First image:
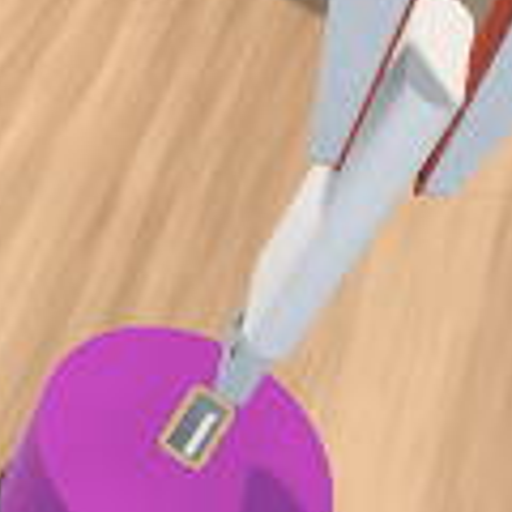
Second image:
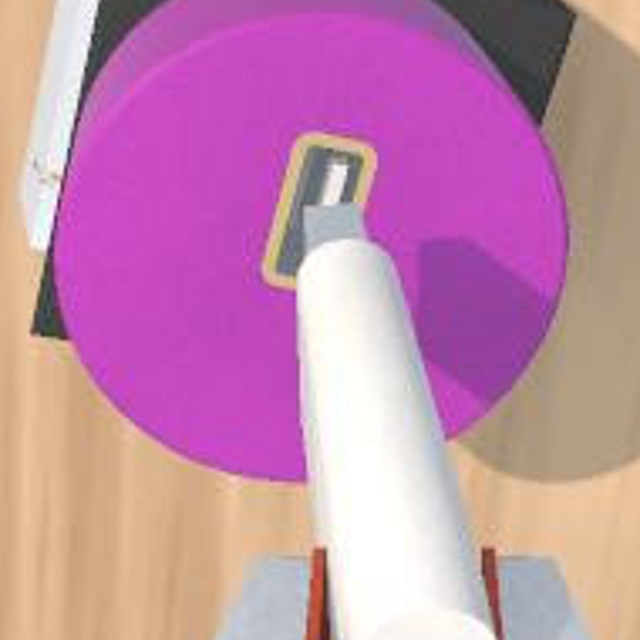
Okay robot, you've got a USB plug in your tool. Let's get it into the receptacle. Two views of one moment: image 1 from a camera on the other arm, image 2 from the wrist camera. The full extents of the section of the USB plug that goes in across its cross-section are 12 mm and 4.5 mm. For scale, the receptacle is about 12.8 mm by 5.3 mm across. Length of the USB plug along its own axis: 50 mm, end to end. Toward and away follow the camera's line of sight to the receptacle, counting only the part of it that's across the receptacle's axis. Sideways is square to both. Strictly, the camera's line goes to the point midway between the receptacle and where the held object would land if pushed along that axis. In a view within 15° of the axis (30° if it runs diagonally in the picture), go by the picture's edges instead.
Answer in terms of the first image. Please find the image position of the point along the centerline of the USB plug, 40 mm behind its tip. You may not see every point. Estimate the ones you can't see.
x=388, y=129
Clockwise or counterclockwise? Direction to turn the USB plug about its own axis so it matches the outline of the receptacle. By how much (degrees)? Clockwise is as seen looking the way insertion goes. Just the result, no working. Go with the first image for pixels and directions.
clockwise, 16 degrees
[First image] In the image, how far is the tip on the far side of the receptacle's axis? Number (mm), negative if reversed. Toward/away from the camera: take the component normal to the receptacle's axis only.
0
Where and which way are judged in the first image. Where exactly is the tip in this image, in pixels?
x=234, y=369
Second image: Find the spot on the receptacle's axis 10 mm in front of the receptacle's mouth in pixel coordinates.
x=329, y=261
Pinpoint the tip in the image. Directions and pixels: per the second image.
x=332, y=270
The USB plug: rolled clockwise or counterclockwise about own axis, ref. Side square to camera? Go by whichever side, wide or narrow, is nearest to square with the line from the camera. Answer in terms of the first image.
counterclockwise
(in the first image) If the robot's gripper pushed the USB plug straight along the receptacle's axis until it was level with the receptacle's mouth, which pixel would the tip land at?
x=198, y=425
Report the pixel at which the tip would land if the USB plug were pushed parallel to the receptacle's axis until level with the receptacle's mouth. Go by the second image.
x=319, y=213
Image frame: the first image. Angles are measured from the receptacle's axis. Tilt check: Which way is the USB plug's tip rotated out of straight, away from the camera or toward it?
The tip is rotated 3° away from the camera.
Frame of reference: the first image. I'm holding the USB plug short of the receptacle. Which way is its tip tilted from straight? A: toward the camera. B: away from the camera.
B
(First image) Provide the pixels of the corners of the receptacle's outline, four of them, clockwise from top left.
x=199, y=390, x=229, y=409, x=195, y=463, x=165, y=443
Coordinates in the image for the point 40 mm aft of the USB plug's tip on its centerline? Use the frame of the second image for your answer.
x=398, y=606
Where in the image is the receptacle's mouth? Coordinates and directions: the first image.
x=197, y=426
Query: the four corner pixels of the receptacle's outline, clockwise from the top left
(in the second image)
x=307, y=143, x=365, y=155, x=329, y=283, x=273, y=273
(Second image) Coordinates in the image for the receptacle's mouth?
x=318, y=215
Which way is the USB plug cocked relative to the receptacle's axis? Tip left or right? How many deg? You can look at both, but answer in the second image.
right, 1 degree
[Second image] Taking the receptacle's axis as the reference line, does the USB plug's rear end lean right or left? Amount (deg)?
left, 1 degree
